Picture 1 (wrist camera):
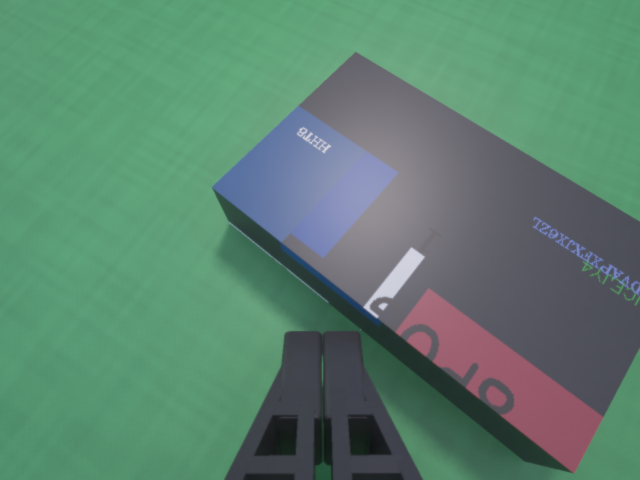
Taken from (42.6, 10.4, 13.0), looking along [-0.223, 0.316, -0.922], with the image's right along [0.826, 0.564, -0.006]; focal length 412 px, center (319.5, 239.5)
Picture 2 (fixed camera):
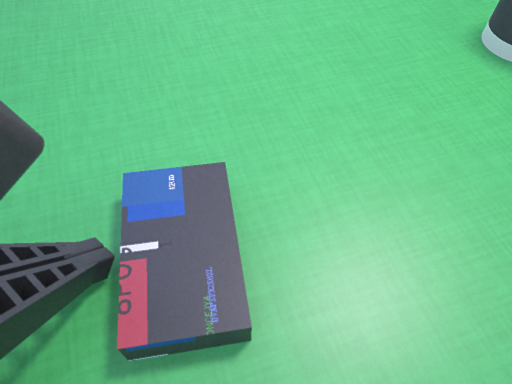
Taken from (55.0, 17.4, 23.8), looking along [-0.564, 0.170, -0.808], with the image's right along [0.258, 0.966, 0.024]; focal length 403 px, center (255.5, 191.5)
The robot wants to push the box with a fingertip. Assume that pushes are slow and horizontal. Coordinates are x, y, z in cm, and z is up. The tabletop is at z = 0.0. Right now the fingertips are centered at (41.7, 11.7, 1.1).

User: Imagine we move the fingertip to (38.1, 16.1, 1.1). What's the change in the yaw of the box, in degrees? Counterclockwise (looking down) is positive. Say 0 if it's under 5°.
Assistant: -27
